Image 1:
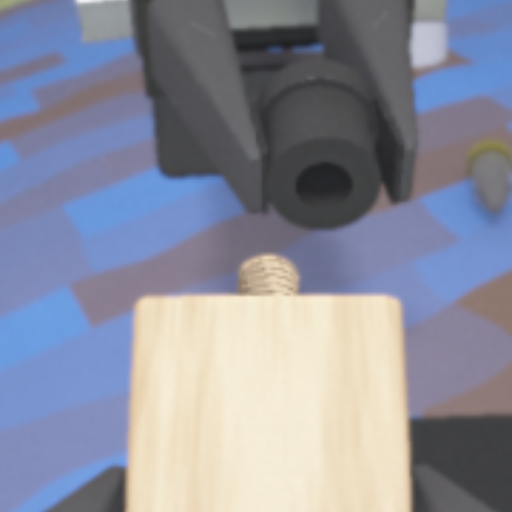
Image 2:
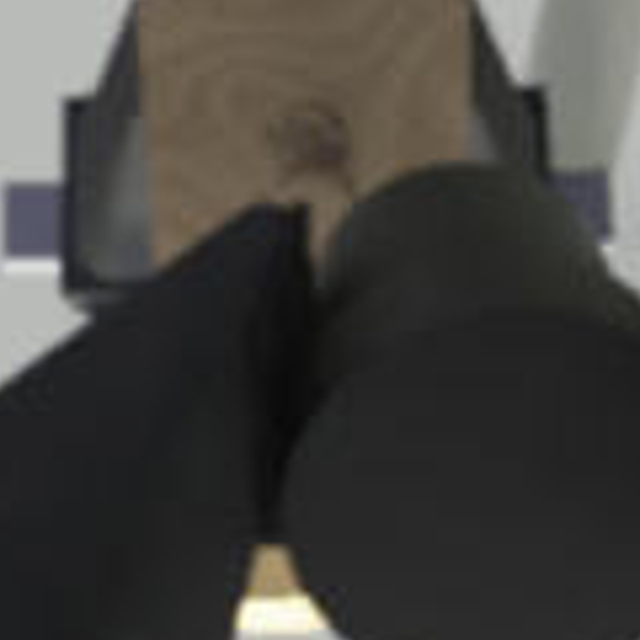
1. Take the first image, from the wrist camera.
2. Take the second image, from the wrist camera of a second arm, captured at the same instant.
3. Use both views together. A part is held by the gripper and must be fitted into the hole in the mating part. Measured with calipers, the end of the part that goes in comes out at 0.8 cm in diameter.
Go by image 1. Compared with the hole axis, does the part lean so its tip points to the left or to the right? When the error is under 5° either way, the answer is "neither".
neither
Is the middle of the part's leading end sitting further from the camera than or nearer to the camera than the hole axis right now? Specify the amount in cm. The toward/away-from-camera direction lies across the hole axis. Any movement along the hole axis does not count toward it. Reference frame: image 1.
Nearer, 0.6 cm
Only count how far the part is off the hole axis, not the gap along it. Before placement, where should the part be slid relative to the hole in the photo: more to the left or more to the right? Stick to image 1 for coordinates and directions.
It should be slid more to the right.
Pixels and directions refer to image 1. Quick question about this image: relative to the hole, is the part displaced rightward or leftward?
It's displaced leftward.
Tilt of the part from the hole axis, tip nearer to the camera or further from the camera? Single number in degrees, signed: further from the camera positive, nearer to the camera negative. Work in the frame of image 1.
-6
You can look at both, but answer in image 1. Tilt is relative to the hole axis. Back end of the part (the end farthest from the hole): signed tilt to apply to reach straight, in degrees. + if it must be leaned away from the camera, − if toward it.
-6°
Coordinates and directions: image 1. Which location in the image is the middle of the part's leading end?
(268, 275)
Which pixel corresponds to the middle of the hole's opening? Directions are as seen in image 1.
(324, 186)
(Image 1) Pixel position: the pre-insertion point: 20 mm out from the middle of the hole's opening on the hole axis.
(332, 268)
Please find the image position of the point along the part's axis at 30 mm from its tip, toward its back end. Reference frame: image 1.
(268, 483)
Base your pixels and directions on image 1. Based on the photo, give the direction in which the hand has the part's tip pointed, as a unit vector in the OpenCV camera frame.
[0.01, -0.82, 0.58]
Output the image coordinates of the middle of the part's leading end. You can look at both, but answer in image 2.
(309, 223)
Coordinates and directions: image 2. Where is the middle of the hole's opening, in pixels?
(460, 303)
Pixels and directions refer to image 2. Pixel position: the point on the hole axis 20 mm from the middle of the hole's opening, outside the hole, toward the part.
(433, 189)
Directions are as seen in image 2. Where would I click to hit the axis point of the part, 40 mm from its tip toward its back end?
(303, 39)
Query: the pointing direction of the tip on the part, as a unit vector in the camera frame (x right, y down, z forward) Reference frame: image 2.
[0.12, 0.37, -0.92]
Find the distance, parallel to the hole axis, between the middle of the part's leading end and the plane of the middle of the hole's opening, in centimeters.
2.7 cm
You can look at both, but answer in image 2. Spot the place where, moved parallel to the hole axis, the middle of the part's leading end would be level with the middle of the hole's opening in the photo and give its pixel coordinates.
(312, 387)
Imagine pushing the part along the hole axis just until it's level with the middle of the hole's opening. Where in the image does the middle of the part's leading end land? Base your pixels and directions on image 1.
(266, 158)
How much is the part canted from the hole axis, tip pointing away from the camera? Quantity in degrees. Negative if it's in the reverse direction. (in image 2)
6
